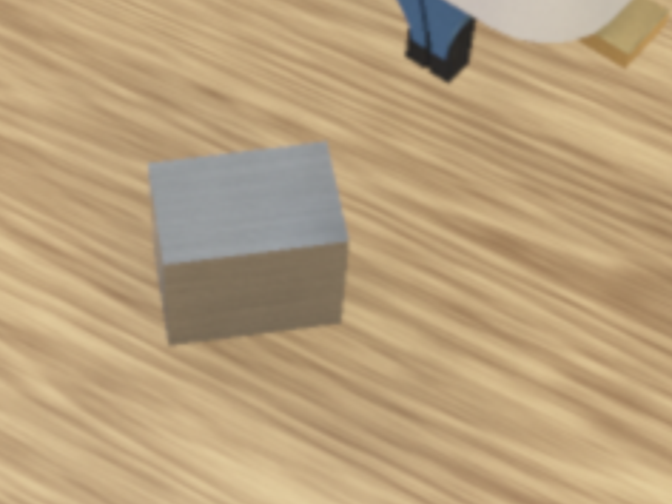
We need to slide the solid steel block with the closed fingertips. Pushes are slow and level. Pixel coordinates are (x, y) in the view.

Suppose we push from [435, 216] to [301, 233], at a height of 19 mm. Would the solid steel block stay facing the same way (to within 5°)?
Yes

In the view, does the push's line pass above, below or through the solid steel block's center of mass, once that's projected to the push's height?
Through it

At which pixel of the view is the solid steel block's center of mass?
[246, 245]

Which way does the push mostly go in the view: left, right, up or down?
left
